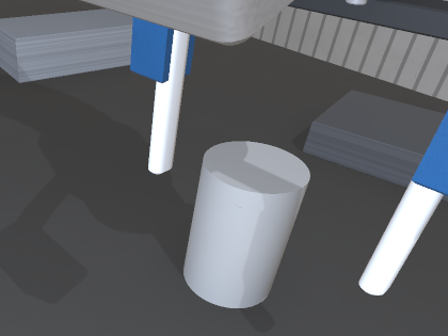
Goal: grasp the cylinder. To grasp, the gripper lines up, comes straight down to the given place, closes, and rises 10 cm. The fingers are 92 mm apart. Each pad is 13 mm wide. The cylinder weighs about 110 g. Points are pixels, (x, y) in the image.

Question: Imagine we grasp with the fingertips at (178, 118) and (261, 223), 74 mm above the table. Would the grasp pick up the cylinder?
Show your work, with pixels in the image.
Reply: Way in: clear.
Between the pads: nothing. They close 3 mm short of it.
Answer: No.
